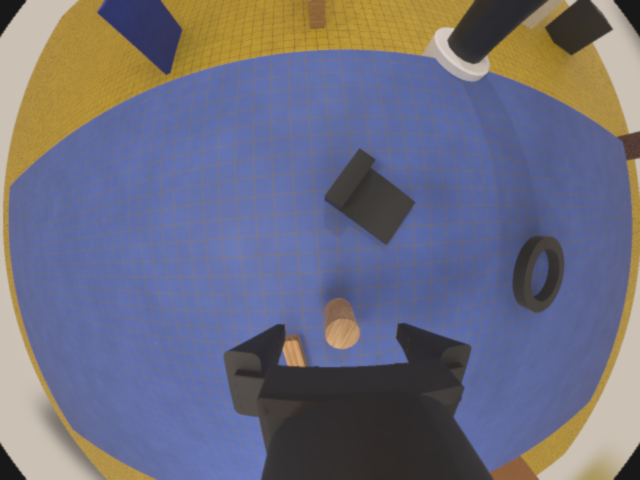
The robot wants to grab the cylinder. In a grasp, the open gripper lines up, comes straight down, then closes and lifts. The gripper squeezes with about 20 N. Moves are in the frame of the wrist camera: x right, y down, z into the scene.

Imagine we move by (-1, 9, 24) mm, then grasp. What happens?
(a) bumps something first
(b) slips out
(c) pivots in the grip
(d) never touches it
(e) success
d

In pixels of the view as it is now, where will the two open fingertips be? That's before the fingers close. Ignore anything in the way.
(289, 330) and (386, 330)

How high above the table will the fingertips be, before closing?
60 mm
